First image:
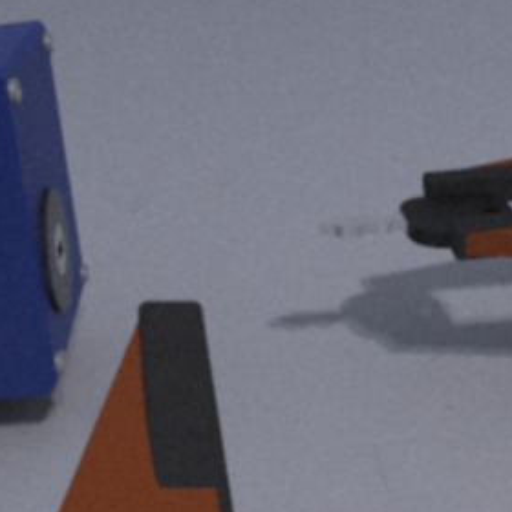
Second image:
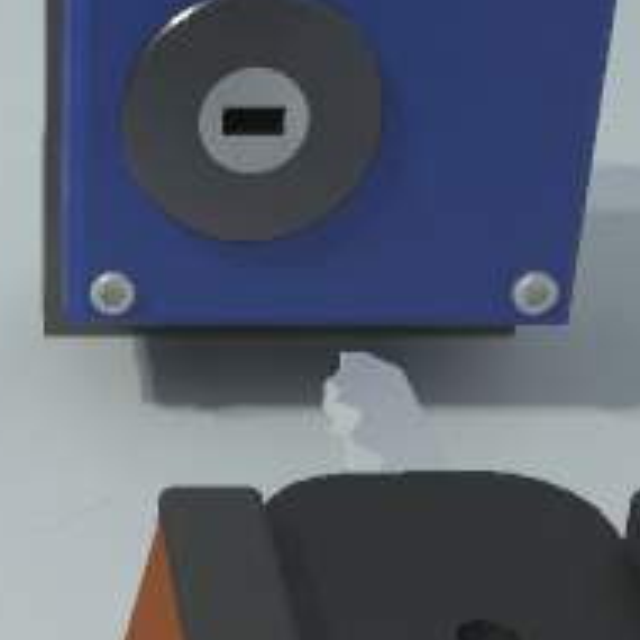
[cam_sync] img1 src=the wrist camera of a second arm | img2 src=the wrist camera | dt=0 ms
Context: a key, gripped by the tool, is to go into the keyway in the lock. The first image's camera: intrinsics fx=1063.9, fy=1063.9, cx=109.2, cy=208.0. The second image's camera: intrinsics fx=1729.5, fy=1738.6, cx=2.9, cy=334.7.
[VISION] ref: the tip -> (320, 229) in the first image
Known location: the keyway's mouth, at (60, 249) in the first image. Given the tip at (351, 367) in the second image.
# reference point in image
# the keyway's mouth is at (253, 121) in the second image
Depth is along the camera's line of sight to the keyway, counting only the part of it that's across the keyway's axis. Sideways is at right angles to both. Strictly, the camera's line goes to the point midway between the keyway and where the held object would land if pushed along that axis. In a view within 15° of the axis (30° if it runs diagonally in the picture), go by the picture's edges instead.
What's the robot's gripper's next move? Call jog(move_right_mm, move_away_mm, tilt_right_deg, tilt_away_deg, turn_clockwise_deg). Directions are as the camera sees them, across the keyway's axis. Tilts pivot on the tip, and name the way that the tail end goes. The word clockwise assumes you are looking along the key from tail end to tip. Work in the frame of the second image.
jog(0.4, -0.8, -1, -3, 0)
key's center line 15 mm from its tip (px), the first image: (385, 224)
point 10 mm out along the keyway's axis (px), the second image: (265, 149)
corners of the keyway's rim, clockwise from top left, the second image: (223, 107), (285, 107), (283, 134), (221, 134)
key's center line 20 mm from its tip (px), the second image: (410, 498)
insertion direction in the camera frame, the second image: [0.00, -0.42, 0.91]
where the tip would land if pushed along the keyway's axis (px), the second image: (253, 128)
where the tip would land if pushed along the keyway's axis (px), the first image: (60, 252)
